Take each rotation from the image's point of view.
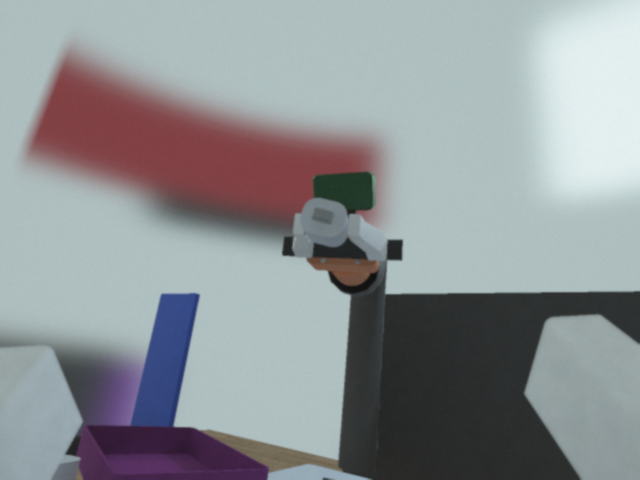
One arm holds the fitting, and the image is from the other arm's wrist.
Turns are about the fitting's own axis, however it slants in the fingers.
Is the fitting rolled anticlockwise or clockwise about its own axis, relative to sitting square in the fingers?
Clockwise

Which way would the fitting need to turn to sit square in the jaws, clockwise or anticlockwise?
Anticlockwise
